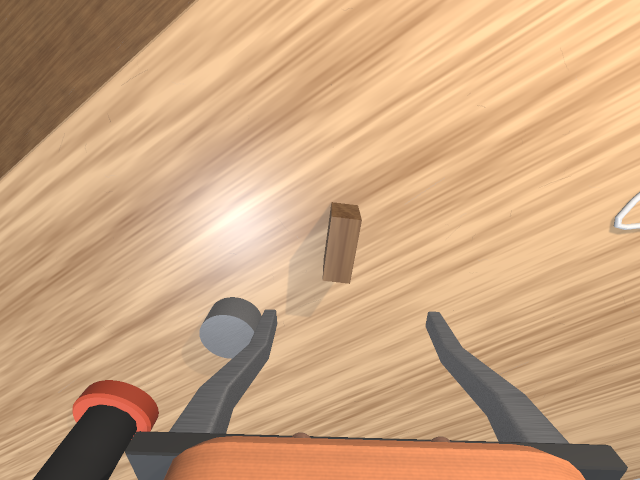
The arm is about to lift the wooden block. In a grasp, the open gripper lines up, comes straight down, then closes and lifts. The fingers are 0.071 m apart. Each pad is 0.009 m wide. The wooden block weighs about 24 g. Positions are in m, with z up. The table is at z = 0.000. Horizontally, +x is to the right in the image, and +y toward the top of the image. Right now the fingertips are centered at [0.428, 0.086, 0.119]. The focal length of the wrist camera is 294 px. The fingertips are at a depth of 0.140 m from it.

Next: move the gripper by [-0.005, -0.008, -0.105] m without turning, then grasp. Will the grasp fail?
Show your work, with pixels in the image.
Open fingertips: [292, 239] and [380, 240]
Their height above the table: 0.014 m
Way in: clear.
The fingers overlap it by 0.019 m from their tips.
Width at the pads: 0.022 m
Once gripped, the pads press on it about 5° from head-on.
Weight: about 24 g
Center of mass: [340, 242], 0.001 m horizontally from the middle of where it's gripped
The pads can hold that.
Answer: No.
